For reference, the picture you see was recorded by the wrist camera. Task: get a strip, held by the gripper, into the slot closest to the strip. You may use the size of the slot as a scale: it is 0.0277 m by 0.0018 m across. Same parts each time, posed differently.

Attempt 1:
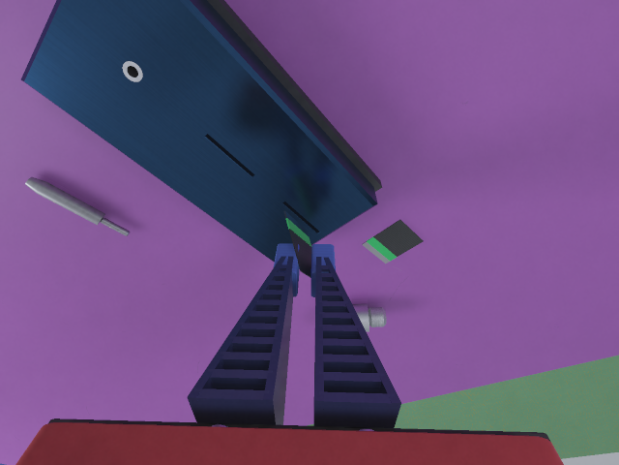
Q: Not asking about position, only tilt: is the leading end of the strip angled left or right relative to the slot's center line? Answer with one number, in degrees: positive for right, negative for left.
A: -18
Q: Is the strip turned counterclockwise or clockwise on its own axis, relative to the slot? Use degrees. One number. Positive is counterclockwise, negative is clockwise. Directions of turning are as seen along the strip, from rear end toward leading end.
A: -16
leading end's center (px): (296, 221)
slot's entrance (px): (302, 218)
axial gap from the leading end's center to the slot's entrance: 9 mm

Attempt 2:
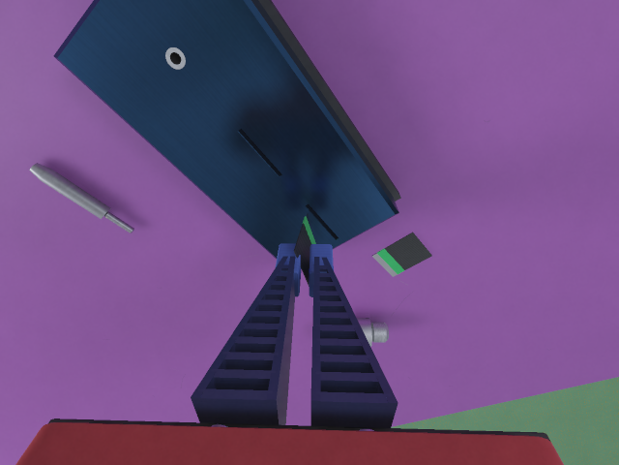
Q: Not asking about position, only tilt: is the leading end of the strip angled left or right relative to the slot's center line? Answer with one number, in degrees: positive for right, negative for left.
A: 9
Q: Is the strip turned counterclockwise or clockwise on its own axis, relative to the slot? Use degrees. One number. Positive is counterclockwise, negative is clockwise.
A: -19
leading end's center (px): (314, 233)
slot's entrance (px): (322, 222)
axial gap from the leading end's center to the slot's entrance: 5 mm

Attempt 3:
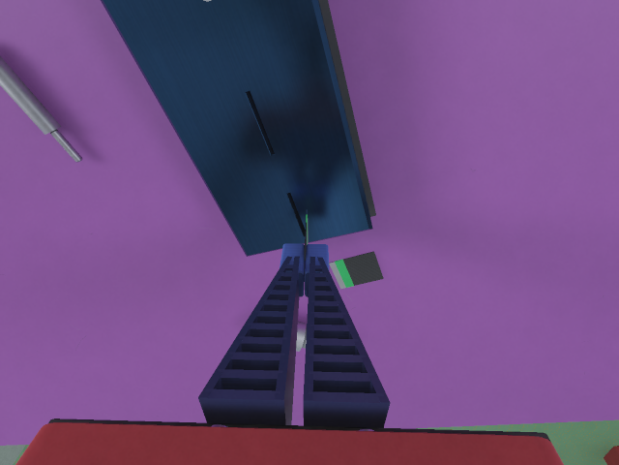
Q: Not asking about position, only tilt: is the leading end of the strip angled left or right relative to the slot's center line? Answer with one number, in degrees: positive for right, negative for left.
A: -1
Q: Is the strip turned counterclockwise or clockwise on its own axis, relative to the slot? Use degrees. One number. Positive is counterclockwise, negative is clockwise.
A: -18
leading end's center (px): (307, 229)
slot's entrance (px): (297, 216)
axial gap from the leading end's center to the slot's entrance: 1 mm

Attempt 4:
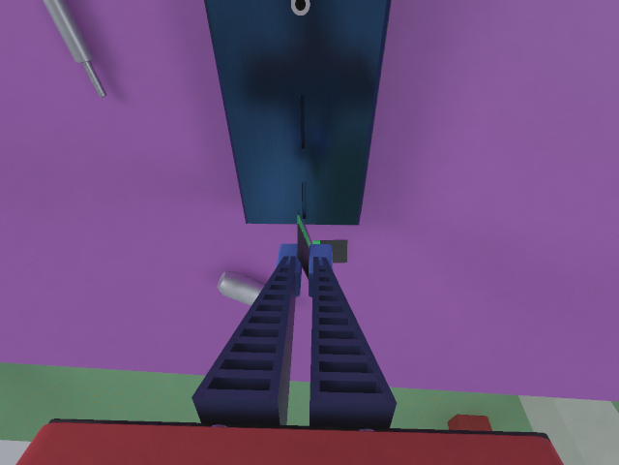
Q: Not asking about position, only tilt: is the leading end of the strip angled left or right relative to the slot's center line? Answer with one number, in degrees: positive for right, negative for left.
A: -3
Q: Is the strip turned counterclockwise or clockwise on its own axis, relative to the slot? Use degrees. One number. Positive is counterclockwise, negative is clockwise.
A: 16
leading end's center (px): (305, 228)
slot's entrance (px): (303, 201)
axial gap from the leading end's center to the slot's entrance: 30 mm

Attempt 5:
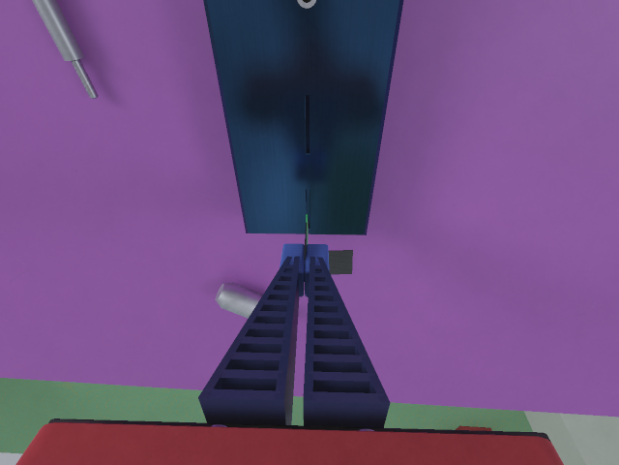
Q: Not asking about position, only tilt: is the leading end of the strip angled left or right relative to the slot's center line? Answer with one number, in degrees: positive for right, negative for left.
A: 0
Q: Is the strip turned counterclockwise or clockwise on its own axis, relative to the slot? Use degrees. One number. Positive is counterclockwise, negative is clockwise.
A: 0
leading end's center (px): (307, 229)
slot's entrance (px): (308, 210)
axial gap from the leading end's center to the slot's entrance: 17 mm

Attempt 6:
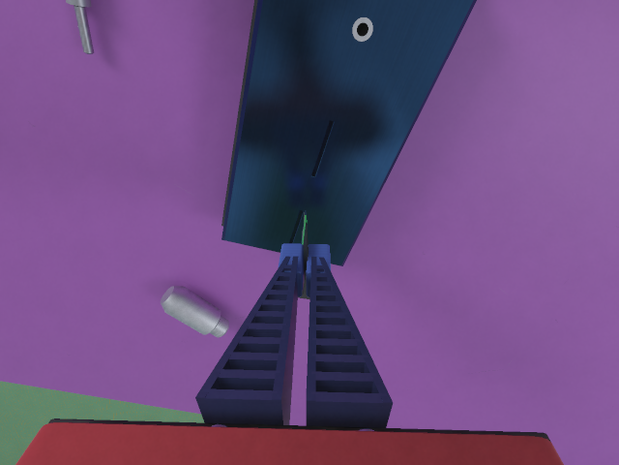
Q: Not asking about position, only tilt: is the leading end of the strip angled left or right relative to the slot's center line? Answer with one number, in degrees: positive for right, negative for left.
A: -3
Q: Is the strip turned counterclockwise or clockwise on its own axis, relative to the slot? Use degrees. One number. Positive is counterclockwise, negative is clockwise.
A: 11
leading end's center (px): (303, 230)
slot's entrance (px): (295, 230)
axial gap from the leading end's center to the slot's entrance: 5 mm
